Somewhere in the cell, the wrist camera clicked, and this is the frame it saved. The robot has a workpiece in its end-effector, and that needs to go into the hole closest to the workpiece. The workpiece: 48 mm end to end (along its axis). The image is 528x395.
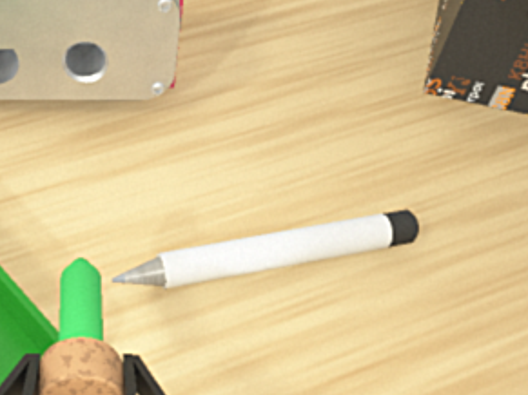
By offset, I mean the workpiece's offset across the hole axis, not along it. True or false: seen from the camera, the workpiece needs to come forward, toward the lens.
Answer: False
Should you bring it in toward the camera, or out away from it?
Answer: Out away from it
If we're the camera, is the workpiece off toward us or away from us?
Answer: toward us
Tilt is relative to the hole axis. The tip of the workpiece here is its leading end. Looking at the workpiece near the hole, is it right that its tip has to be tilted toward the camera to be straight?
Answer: Yes
